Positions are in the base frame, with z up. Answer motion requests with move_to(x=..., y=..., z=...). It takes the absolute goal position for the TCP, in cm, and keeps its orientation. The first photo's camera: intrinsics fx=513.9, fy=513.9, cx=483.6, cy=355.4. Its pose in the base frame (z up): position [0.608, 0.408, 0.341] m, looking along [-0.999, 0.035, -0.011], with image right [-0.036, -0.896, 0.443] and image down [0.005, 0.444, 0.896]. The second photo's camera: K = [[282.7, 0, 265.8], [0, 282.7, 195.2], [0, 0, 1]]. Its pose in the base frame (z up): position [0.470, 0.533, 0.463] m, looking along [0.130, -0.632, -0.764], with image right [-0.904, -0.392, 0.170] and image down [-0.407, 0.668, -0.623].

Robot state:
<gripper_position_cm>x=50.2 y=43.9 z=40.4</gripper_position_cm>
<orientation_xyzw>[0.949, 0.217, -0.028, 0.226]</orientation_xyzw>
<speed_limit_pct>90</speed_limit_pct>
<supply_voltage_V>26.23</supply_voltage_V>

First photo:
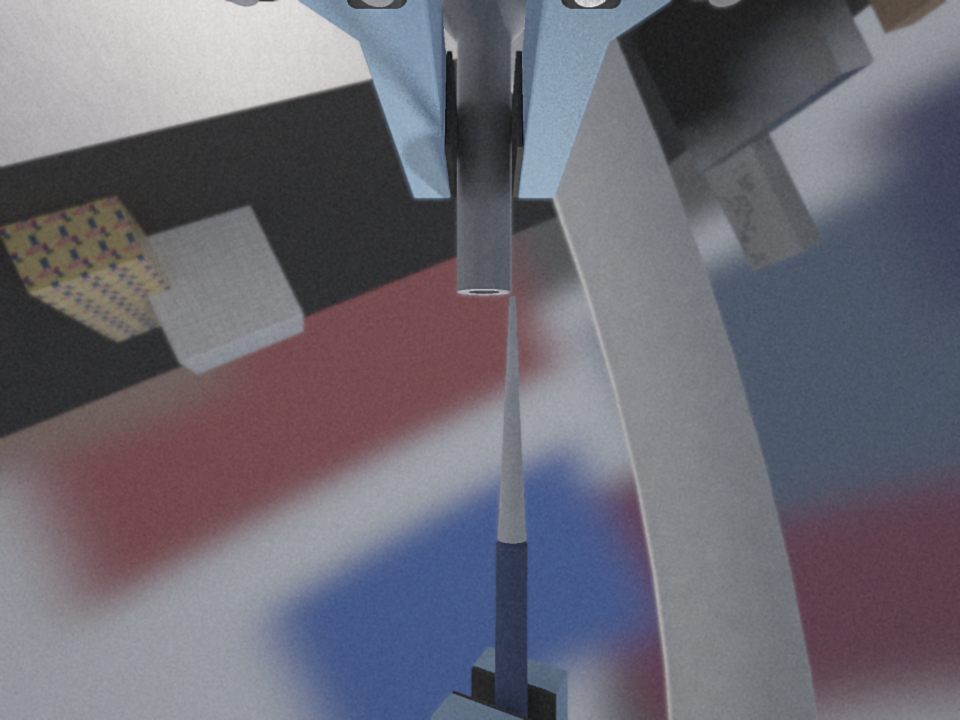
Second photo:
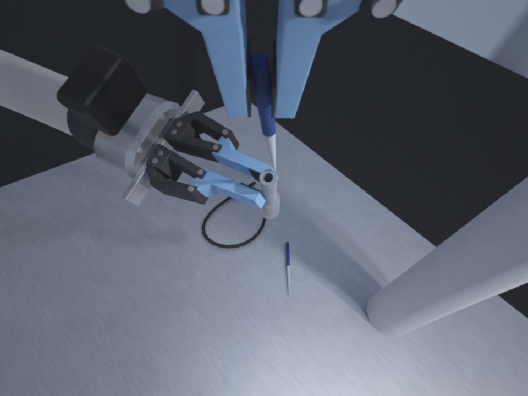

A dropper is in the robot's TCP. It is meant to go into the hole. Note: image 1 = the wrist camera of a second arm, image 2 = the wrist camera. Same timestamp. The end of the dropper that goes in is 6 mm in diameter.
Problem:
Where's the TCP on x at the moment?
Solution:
50.2
